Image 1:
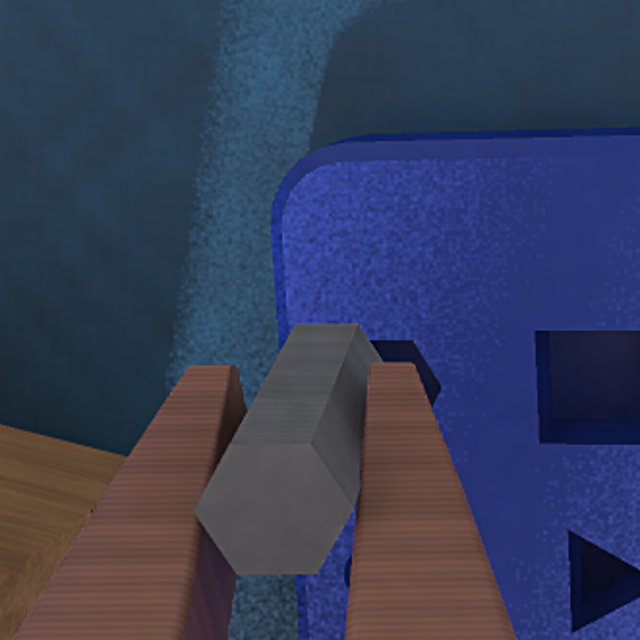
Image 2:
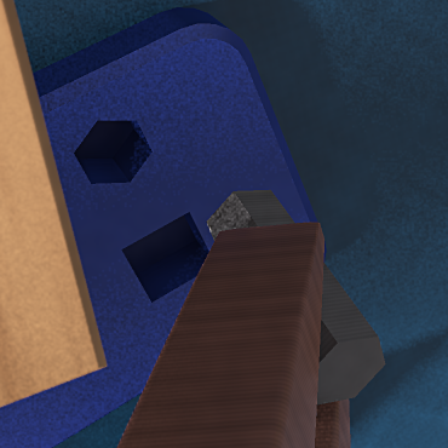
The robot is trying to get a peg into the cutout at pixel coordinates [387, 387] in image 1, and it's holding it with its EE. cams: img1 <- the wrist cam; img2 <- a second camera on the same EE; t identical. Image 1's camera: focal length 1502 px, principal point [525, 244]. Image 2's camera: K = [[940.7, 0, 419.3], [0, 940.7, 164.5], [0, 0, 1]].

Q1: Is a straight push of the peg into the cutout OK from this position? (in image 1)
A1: No. Tilt the peg's rear end 9.3° left and 2.8° up in the image, pivoting on its leading end. Move the peg 2 mm left and 9 mm down in the image. Then push it straight in.
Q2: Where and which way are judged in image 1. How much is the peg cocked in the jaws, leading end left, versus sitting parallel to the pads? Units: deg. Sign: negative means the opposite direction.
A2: 0.0
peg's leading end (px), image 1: [329, 376]
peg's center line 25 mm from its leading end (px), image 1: [284, 483]
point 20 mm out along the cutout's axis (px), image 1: [334, 442]
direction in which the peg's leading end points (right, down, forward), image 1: [0.00, -0.22, 0.98]
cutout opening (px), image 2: [114, 152]
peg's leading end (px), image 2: [244, 219]
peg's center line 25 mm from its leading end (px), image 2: [327, 343]
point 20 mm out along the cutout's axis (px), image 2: [156, 208]
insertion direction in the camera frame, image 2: [-0.53, -0.40, 0.75]
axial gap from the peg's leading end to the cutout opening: 29 mm
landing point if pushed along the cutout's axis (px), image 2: [172, 139]
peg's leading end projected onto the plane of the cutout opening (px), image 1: [407, 306]
